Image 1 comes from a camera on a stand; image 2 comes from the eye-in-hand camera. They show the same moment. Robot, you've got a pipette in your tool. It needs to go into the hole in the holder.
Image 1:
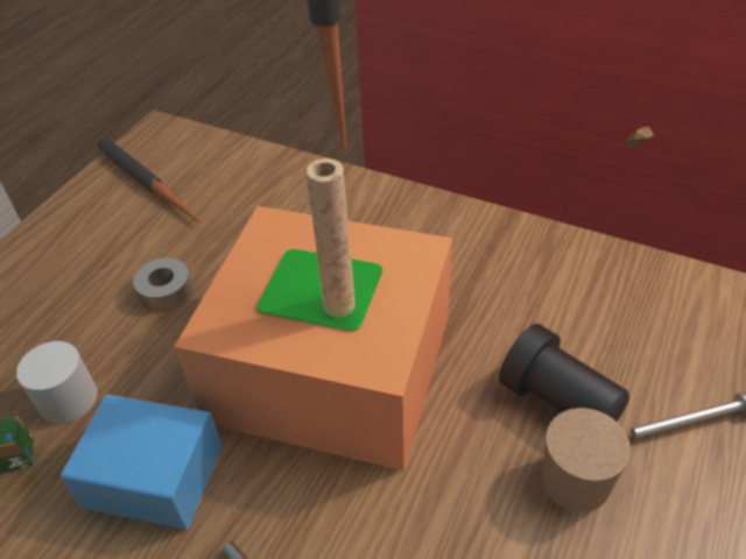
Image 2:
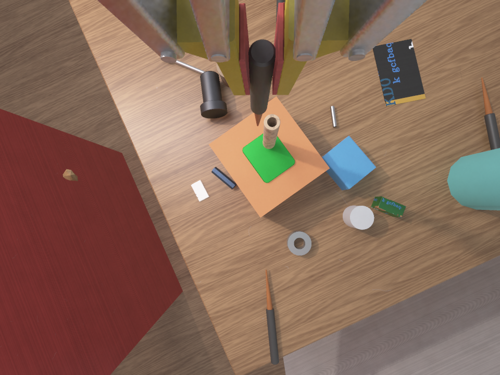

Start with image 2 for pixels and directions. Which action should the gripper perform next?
Swing the pipette's tail end 3° away from the camera, pivoting on its tip. Move the pipette 11.9 mm right and 4.3 mm away from the camera. Then guide it straight in.
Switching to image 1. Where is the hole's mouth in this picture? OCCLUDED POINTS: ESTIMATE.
[324, 169]
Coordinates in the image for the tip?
[344, 146]
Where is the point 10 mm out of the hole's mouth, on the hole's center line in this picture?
[322, 147]
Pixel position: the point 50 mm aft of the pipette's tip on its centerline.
[326, 21]
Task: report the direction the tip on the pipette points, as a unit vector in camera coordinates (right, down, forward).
[0.09, 0.71, 0.70]
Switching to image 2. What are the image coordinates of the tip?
[257, 125]
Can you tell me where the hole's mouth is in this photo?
[272, 122]
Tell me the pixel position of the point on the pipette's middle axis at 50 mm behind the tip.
[258, 106]
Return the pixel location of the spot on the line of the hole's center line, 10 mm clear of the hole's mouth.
[272, 118]
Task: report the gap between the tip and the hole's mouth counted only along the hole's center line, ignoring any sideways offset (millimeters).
2.6 mm
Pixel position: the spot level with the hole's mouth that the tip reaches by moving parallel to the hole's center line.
[257, 126]
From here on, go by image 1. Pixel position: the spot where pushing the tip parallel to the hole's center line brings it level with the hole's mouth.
[344, 152]
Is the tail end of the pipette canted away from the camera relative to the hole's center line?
Yes
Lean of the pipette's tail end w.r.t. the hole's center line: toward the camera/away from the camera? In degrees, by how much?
Away, 2°
